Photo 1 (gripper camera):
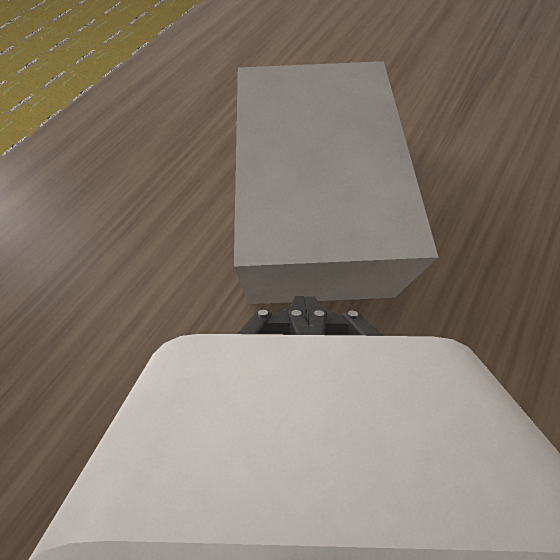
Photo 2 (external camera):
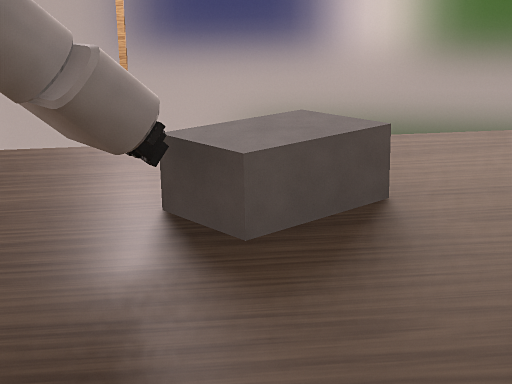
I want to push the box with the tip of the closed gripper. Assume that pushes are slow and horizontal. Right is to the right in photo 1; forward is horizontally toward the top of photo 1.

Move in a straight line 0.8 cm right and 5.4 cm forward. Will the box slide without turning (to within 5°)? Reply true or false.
true

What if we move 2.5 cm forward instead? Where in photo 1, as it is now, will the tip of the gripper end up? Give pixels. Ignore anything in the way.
(302, 268)

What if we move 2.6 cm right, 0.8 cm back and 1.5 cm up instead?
(361, 319)

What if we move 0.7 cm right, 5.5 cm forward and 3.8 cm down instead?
(308, 253)

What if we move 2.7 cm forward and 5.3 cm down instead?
(298, 296)

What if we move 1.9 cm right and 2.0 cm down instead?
(334, 321)

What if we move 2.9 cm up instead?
(308, 293)

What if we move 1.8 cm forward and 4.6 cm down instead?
(299, 305)

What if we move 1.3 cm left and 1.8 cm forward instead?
(279, 281)
